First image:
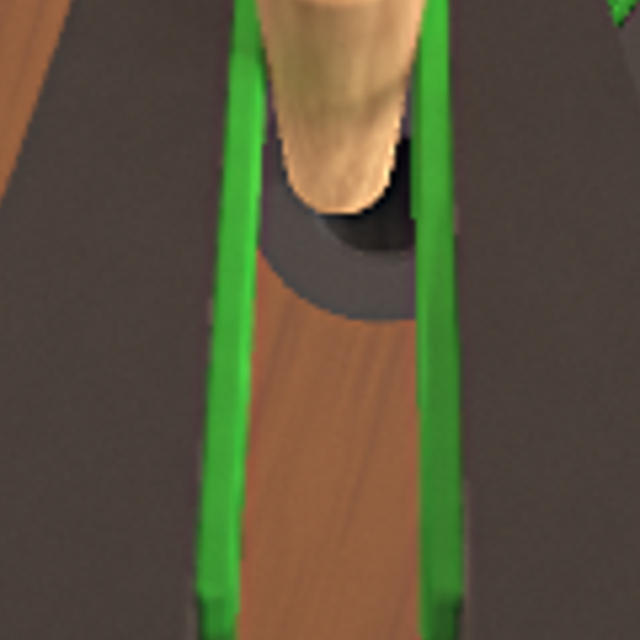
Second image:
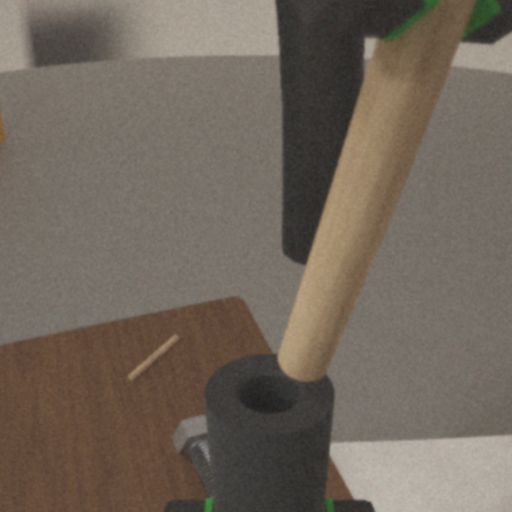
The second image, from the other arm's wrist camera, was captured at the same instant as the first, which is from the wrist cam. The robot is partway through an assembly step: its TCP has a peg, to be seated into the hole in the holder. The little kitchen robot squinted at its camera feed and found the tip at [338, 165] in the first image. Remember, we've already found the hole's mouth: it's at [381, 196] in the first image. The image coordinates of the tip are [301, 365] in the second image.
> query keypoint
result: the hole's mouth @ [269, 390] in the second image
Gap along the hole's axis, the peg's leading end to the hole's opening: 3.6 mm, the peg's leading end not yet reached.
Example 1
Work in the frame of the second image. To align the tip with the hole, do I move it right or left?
left
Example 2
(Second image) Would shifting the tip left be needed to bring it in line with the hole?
yes
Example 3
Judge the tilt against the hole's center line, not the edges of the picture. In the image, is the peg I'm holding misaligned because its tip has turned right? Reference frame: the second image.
No
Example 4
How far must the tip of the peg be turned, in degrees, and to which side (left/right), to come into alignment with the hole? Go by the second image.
11.3 degrees, right
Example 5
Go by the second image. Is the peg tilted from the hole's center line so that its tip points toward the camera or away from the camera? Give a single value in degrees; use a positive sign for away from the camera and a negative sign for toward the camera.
15.6
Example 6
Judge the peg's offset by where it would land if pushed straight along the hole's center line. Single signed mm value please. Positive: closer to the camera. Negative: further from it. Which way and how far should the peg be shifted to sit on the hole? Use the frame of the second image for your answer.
-0.6
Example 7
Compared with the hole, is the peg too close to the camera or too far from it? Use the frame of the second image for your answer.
Too close
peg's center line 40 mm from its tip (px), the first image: [340, 9]
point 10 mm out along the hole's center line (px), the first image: [384, 247]
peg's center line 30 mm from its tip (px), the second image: [409, 65]
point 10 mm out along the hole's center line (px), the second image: [269, 302]
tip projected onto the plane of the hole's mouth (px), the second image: [300, 395]
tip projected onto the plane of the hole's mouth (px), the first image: [338, 149]
